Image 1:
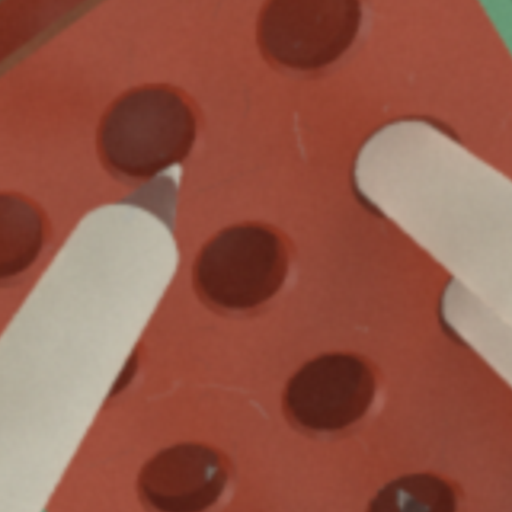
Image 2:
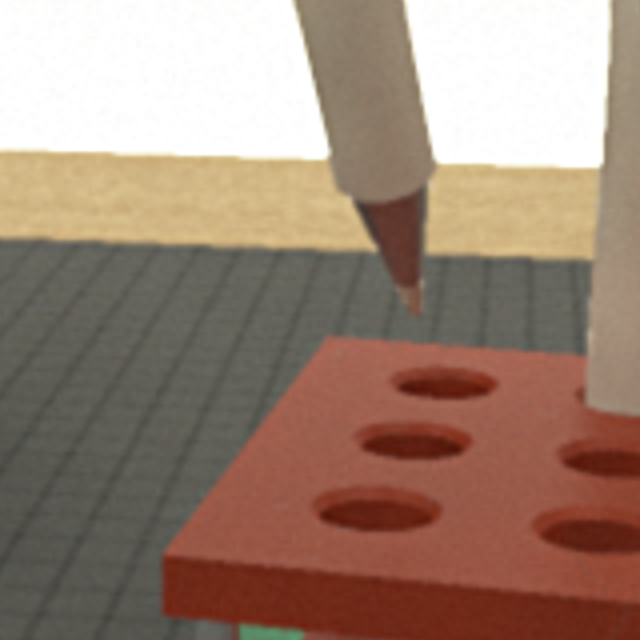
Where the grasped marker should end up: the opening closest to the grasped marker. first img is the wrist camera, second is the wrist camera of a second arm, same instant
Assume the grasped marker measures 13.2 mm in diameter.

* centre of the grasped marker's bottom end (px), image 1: (175,168)
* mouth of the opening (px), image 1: (150,136)
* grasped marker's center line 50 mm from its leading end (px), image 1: (56,360)
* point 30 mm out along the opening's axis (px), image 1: (196,198)
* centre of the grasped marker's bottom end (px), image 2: (415,313)
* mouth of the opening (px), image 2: (412,440)
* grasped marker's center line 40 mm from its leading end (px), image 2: (362,63)
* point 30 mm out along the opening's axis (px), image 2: (420,220)
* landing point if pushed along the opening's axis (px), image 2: (411,439)
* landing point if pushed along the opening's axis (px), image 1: (150,135)
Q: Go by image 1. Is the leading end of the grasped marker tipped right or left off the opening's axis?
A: right
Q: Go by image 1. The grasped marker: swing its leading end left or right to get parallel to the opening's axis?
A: left
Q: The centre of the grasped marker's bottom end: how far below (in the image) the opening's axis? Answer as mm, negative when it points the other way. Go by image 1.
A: -0.2
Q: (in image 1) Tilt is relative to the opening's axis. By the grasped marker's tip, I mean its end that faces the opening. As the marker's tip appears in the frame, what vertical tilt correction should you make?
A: Tip tilted down
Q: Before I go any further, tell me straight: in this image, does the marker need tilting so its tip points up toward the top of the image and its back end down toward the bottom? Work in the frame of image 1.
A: No
